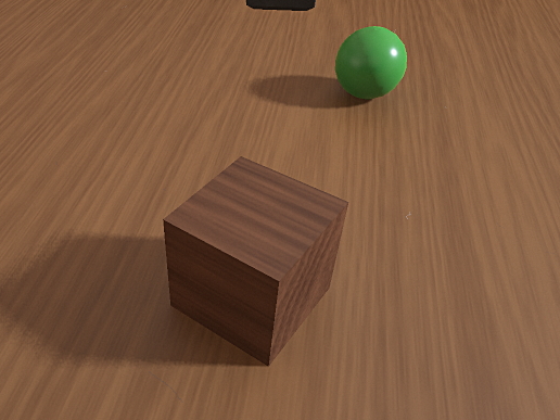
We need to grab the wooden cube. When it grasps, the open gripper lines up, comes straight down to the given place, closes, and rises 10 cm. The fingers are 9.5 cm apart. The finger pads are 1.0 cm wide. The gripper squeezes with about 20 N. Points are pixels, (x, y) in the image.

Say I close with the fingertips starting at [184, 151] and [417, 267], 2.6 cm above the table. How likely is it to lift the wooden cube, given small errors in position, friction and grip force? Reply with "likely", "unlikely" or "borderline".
borderline
